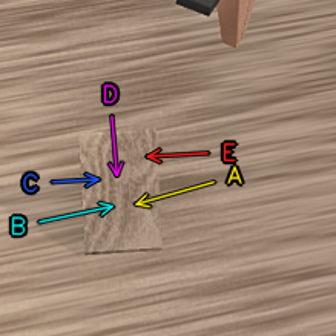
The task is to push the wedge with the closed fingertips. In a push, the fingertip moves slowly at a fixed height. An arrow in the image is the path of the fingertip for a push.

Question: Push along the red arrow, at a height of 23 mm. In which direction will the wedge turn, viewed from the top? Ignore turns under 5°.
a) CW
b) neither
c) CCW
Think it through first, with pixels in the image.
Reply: The push goes from (208, 153) to (147, 156).
In the image, it goes mostly left.
The center of mass is at (119, 187). Projected to the push's height, it's at (119, 180).
The push's line passes above the center of mass.
Pushing left, above the center of mass, turns it counterclockwise.
Answer: c
